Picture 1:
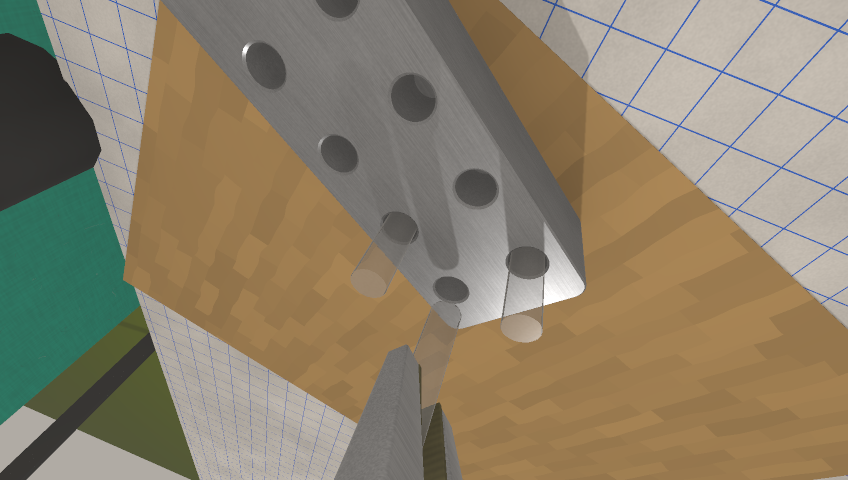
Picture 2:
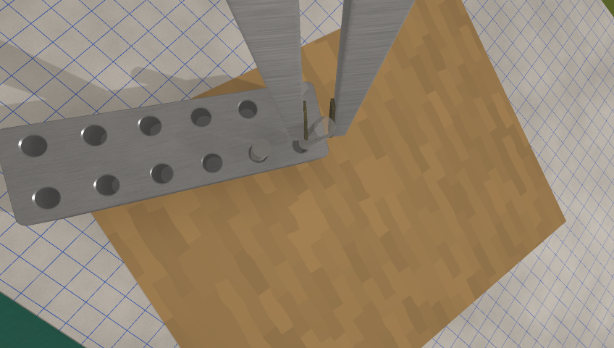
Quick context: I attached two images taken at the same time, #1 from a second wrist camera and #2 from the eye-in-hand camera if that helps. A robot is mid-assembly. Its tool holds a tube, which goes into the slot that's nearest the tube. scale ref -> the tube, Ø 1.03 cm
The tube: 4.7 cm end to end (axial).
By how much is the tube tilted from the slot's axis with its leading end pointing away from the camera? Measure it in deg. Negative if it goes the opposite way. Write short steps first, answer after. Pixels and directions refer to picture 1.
If it were straight, the tube would be seen about 49° from end-on
It's seen about 47° from end-on
Its tail end leans 49 - 47 = 2° toward the camera, so its leading end points away from the camera
Final answer: 2

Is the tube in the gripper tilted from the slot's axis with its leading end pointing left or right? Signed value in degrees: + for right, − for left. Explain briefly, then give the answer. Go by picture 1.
Leading end at (446, 311)
20 mm back along its center line: (429, 360)
If it were straight, that would be at (431, 362)
The difference has a component of 2.1 px left
At about 3.52 px/mm, that's 2.1 / 3.52 = 0.6 mm
Its tail end leans asin(0.6 / 20) = 2° that way, so its leading end points right
Final answer: 2

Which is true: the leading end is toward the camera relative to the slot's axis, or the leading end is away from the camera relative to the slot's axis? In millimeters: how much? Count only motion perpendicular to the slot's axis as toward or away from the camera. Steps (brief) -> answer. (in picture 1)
Picture 1: leading end at (446, 311), slot at (450, 290)
Picture 2: leading end at (305, 141), slot at (301, 143)
Let g be the gap along the axis, d the offset away from picture 1's camera, and s the offset to the right in picture 1
s ≈ 0.7 mm
In picture 1 it looks 6.9 mm out along the axis: 0.72 g + 0.69 d = 6.9
In picture 2 it looks 0.6 mm across the axis (down is positive): 0.92 d - 0.4 s = 0.6
Solving: g = 8.7 mm, d = 1.0 mm
Final answer: 1.0 mm away

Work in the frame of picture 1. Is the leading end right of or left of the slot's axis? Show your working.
Leading end at (446, 311), slot at (450, 290)
Gap along the axis ≈ 8.7 mm
Pushed straight in, it lands at (452, 292)
Its miss has a component of 2.1 px right
Scale that way ≈ 2.93 px/mm
Offset = 2.1 / 2.93 = 0.7 mm
Final answer: right

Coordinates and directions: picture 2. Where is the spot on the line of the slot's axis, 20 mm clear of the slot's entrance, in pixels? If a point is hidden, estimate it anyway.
(308, 139)

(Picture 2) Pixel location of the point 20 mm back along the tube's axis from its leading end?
(312, 136)

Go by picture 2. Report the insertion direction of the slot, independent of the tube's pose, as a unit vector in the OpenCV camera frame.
[-0.24, 0.03, 0.97]

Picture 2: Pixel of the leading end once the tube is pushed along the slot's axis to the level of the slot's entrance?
(302, 143)

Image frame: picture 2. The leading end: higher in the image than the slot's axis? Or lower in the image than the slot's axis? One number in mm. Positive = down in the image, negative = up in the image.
-0.1

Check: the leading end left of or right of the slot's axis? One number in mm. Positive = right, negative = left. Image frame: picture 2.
1.2

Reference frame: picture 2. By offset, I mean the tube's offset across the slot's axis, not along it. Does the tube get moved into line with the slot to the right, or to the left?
left
